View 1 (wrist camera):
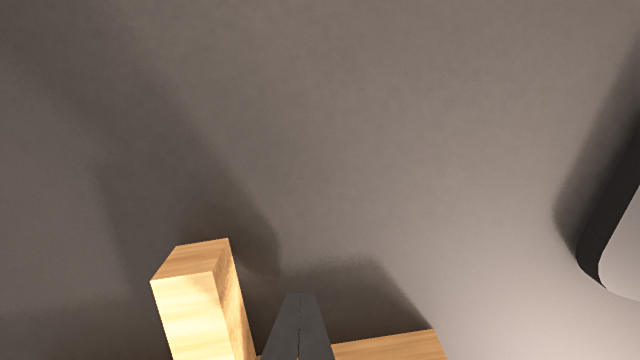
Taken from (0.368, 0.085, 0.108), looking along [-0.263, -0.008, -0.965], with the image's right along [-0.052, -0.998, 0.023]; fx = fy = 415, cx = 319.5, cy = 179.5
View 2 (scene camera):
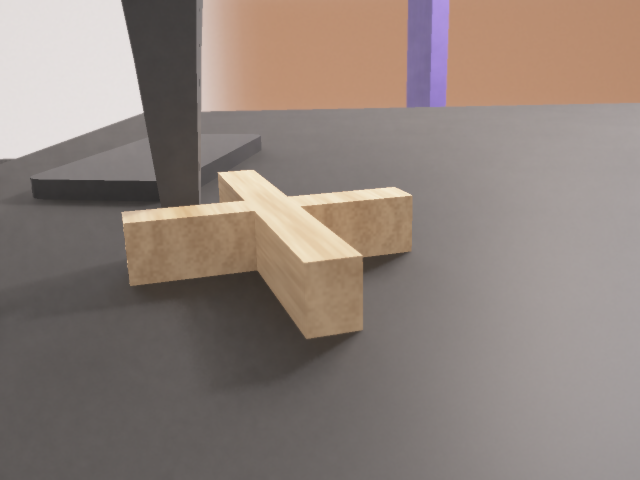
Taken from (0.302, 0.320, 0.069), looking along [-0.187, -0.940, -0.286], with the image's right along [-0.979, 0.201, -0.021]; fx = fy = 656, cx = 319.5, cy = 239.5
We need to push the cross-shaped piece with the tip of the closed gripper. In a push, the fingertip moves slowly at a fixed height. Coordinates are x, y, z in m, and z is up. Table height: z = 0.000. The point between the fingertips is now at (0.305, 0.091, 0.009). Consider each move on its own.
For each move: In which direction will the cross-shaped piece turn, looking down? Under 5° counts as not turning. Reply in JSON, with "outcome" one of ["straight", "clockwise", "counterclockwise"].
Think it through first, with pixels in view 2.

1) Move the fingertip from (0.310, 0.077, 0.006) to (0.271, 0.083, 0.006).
Center of mass: (273, 232)
Path: (171, 223) to (276, 219)
Looking along the push, its line passes 0.031 m left of the center of mass.
Pushing on the left turns it clockwise.
Answer: {"outcome": "clockwise"}

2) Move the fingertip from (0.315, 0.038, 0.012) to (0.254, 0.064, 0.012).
Center of mass: (273, 232)
Path: (157, 188) to (310, 191)
Looking along the push, its line passes 0.054 m left of the center of mass.
Pushing on the left turns it clockwise.
Answer: {"outcome": "clockwise"}
